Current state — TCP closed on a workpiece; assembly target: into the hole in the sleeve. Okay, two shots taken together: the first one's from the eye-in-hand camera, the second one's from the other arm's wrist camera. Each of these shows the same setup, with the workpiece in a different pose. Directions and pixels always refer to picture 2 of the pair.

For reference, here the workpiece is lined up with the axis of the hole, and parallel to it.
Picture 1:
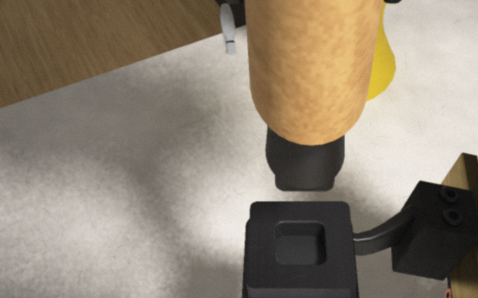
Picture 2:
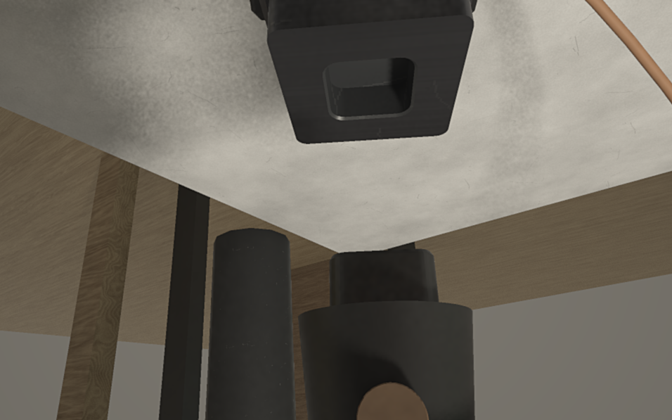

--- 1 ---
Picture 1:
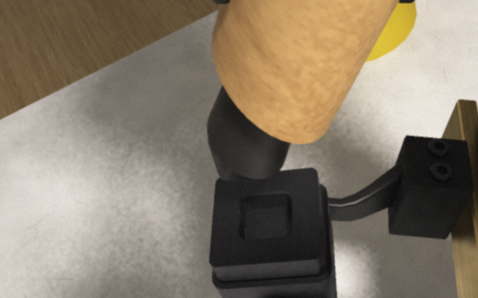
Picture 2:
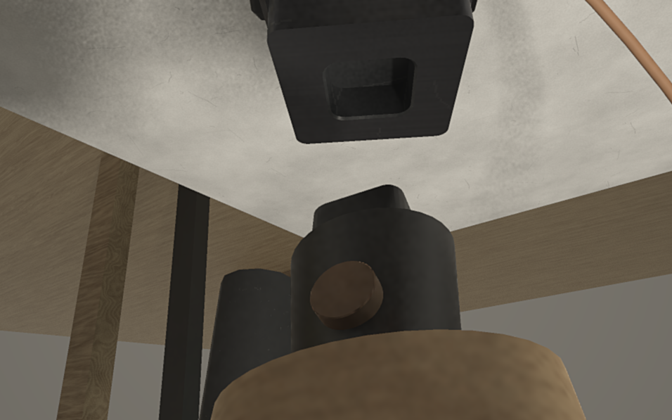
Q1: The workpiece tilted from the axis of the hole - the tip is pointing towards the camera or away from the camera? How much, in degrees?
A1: Away, 26°
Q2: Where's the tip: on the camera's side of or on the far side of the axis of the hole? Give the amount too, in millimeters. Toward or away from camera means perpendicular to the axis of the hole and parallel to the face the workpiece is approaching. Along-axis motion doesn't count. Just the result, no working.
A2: Far side, 1.5 mm
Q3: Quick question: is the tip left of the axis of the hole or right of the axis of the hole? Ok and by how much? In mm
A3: Left, 1.1 mm

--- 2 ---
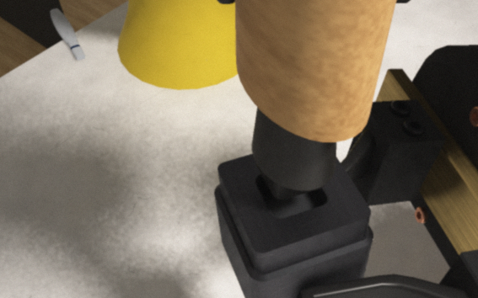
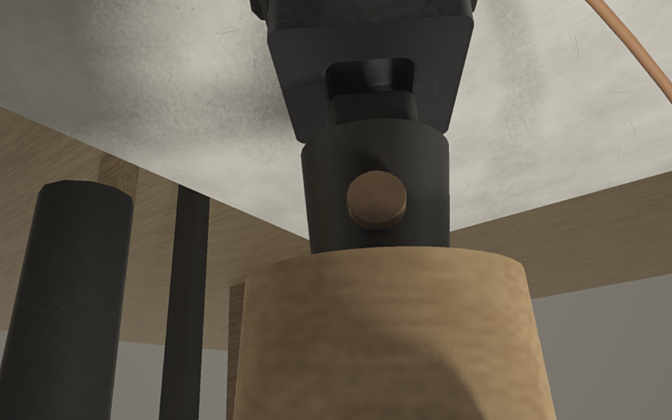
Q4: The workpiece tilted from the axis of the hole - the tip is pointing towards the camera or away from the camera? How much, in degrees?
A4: Away, 3°
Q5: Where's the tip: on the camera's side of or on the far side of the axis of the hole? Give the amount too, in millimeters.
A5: Far side, 0.2 mm
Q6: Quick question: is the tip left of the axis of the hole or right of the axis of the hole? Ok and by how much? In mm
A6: 0.0 mm

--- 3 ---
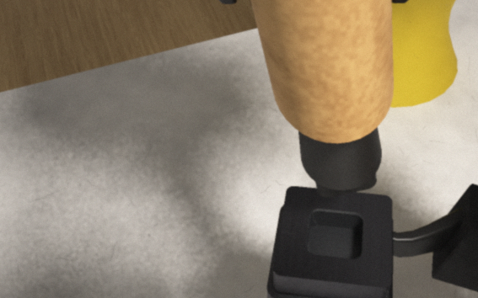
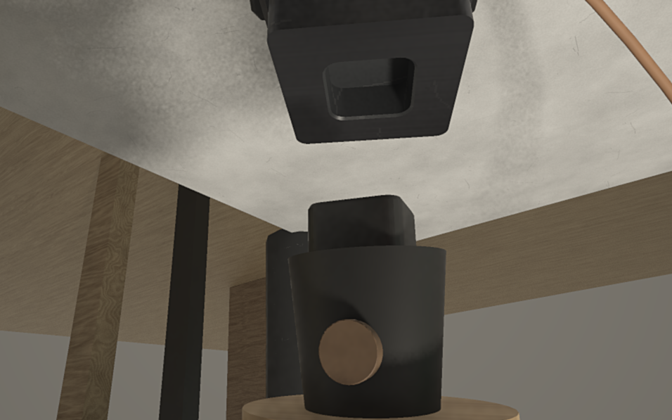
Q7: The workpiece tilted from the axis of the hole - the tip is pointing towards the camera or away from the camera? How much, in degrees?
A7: Towards, 10°
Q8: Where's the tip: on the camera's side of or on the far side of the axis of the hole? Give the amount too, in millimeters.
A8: 0.0 mm
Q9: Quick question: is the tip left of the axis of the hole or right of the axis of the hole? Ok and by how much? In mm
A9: Left, 1.8 mm

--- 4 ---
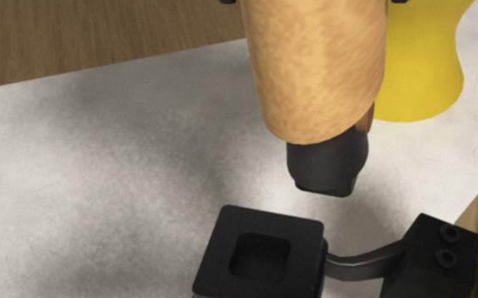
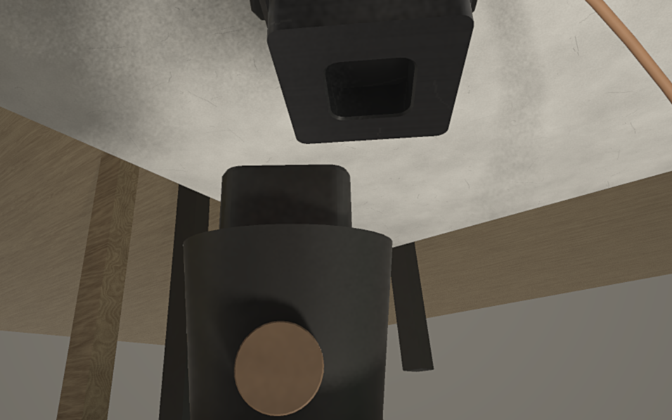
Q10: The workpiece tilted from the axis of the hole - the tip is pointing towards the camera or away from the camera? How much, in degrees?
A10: Towards, 7°
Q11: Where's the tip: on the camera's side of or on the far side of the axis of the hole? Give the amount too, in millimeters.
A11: Camera's side, 11.6 mm
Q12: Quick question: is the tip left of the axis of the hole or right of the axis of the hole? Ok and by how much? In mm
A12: Left, 9.4 mm
